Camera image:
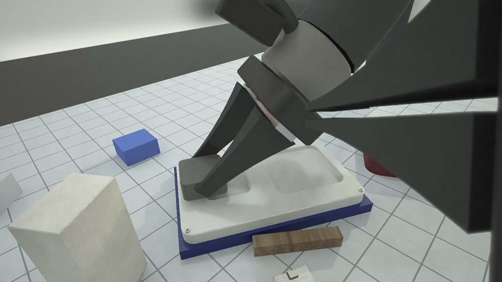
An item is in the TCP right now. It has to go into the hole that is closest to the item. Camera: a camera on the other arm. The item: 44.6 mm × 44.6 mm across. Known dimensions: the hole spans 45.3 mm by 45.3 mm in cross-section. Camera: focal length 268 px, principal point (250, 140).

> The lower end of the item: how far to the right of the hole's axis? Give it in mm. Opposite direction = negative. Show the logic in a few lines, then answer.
Lower end at (204, 183), hole at (225, 181)
Gap along the axis ≈ 2.7 mm
Pushed straight in, it lands at (204, 185)
Its miss has a component of 21.6 px left
Scale that way ≈ 0.95 px/mm
Offset = 21.6 / 0.95 = 22.7 mm
=> -22.7
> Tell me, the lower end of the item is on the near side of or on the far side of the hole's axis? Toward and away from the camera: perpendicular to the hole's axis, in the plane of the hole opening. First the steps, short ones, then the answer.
Lower end at (204, 183), hole at (225, 181)
Gap along the axis ≈ 2.7 mm
Pushed straight in, it lands at (204, 185)
Its miss has a component of 1.6 px to the near side
Scale that way ≈ 0.61 px/mm
Offset = 1.6 / 0.61 = 2.6 mm
=> near side
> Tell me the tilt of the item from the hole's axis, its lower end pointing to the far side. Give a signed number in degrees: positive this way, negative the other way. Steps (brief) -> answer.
If it were straight, the item would be seen about 50° from end-on
It's seen about 51° from end-on
Its upper end leans 51 - 50 = 1° to the far side, so its lower end points to the near side
=> -1
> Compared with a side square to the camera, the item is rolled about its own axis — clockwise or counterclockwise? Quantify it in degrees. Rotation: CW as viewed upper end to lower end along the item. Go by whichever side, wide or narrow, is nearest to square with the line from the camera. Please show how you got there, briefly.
Across its lower end, its midline runs from (183, 188) to (224, 179)
Square to the camera, that would run from (183, 187) to (224, 180)
So it's rolled about 2° counterclockwise
=> counterclockwise, 2°
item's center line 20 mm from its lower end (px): (201, 168)
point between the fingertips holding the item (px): (198, 177)
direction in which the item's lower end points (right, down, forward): [0.03, 0.86, 0.51]
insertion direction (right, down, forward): [0.03, 0.85, 0.52]
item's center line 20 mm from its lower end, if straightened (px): (201, 168)
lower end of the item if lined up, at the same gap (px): (225, 179)
